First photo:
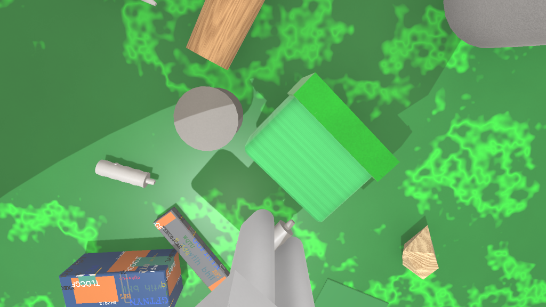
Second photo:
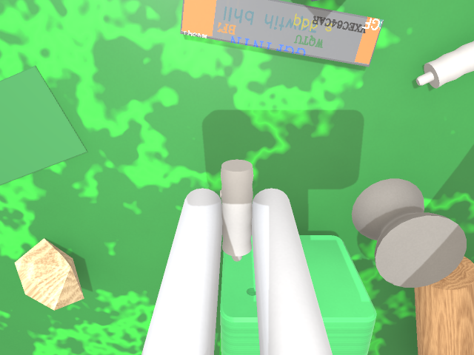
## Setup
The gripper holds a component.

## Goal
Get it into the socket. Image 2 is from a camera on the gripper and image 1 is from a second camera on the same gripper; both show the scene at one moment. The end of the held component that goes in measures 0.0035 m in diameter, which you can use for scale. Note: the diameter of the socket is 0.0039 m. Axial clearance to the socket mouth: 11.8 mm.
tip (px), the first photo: (293, 221)
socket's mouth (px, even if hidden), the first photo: (303, 201)
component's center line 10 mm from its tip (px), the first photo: (279, 233)
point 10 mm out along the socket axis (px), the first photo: (288, 214)
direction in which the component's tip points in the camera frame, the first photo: [0.71, -0.69, -0.15]
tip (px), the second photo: (237, 259)
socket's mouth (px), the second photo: (252, 291)
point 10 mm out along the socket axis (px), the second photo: (252, 268)
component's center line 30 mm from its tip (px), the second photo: (237, 180)
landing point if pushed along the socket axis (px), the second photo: (237, 285)
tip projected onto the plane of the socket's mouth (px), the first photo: (309, 206)

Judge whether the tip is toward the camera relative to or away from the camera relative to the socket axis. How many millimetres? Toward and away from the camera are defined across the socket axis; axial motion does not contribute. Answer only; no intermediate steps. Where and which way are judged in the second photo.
away, 2.8 mm

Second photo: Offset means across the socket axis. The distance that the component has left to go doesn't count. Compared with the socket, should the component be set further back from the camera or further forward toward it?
Further forward
